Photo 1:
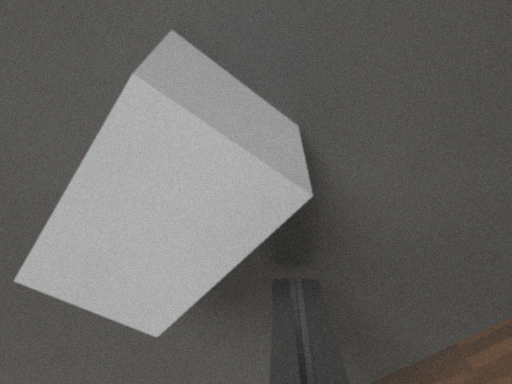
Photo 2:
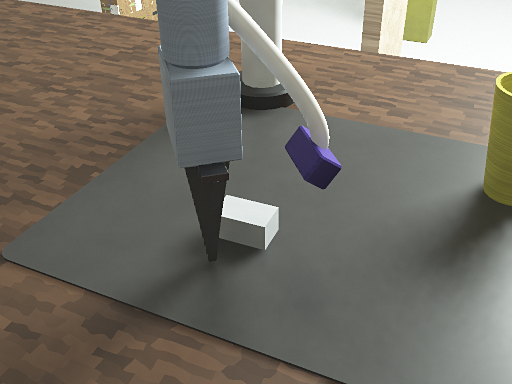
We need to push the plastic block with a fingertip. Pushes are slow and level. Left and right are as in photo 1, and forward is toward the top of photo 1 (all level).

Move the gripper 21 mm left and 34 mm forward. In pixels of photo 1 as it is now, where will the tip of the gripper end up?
[205, 179]

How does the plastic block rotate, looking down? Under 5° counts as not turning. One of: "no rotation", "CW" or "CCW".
CCW
